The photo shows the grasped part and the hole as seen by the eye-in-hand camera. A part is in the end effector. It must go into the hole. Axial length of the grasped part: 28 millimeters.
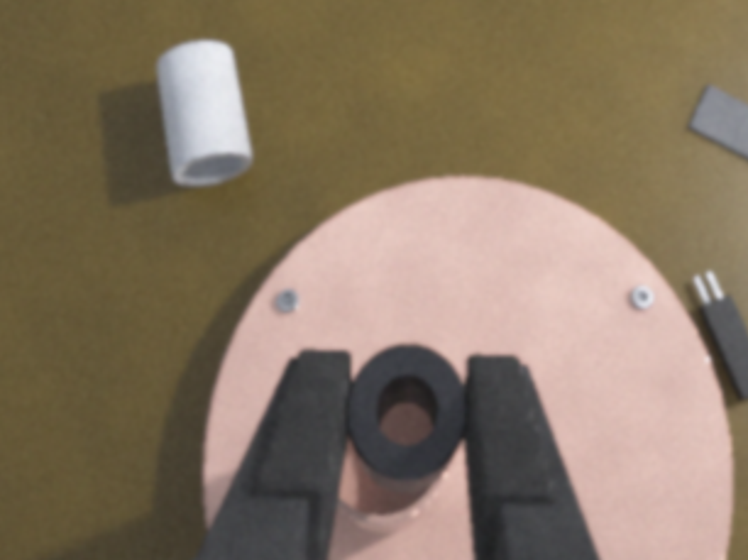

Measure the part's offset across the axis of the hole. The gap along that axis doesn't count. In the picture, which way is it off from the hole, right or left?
right
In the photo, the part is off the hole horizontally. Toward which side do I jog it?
The left side
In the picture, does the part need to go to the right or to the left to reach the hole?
It needs to go to the left.
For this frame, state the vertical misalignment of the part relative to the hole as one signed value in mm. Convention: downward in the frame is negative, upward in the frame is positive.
+0.8 mm
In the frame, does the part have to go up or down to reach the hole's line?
It has to go down in the frame.
